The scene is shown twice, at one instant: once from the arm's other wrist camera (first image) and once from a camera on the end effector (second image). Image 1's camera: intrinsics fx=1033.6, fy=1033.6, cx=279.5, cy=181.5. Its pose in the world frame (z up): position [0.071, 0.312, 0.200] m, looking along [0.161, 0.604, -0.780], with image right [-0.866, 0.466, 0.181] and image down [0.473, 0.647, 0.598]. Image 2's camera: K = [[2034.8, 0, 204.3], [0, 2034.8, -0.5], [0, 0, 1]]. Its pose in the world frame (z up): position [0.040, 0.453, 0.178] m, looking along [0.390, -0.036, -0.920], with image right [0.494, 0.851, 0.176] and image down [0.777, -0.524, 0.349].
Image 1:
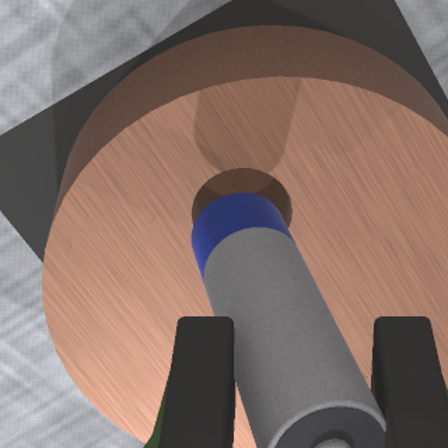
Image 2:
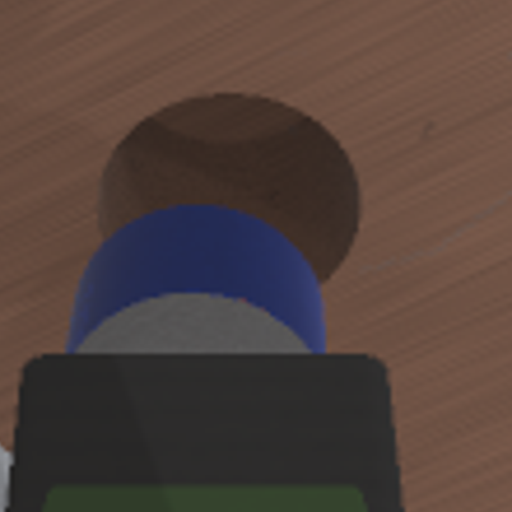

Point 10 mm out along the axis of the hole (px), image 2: (229, 282)
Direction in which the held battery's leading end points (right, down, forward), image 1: [-0.23, -0.43, 0.88]
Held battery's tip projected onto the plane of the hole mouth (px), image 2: (200, 223)
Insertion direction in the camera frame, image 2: [0.01, -0.45, 0.89]

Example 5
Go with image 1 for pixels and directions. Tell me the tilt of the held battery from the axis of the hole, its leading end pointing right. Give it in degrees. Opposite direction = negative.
-9

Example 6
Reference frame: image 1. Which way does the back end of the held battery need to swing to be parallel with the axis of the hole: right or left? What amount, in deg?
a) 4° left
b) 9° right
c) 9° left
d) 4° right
c
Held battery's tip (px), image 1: (237, 234)

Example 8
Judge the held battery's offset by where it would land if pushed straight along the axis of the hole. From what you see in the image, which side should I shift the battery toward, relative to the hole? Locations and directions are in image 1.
The right

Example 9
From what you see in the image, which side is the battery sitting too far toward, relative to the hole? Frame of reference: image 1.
The left
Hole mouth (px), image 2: (228, 208)

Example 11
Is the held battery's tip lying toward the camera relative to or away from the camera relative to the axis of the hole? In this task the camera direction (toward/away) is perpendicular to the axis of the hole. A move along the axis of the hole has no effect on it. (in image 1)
Toward

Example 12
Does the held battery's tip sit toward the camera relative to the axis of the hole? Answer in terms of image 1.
Yes
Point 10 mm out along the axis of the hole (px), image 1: (244, 237)
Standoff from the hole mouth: 12.5 mm
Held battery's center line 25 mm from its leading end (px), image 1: (266, 302)
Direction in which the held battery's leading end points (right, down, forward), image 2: [0.02, -0.31, 0.95]
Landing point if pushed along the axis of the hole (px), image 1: (235, 203)
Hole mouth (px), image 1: (242, 213)
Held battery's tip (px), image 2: (198, 317)

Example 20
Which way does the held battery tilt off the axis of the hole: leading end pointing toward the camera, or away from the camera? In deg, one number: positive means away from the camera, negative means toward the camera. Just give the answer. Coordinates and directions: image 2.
9

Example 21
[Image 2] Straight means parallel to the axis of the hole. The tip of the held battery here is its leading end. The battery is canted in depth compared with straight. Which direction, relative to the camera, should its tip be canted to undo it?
Toward the camera
